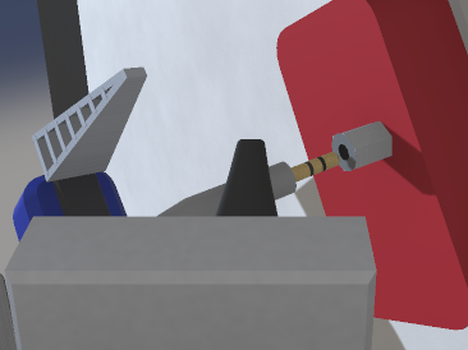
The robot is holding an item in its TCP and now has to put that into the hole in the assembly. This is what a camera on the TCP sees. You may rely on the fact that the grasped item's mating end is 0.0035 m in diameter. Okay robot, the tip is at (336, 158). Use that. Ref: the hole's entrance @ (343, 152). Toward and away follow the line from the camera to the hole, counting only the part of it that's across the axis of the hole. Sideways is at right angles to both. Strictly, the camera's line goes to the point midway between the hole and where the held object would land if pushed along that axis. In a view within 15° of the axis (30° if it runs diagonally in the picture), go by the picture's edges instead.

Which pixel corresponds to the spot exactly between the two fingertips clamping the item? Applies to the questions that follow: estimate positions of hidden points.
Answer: (251, 181)
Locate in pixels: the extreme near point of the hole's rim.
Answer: (348, 150)
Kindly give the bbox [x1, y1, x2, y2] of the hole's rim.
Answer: [338, 143, 349, 160]
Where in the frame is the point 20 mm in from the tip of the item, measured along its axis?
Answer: (265, 186)
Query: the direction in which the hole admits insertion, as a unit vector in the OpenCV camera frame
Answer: [0.85, -0.18, 0.50]
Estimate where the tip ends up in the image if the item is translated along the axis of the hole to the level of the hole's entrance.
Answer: (343, 155)
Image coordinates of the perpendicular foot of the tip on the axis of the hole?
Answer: (337, 154)
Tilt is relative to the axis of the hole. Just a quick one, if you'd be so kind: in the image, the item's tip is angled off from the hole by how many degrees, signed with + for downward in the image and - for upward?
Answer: -2°
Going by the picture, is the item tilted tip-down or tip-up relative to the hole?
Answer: tip-up
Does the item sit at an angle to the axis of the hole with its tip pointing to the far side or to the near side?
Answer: Near side
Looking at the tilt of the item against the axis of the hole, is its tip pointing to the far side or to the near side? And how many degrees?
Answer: Near side, 2°
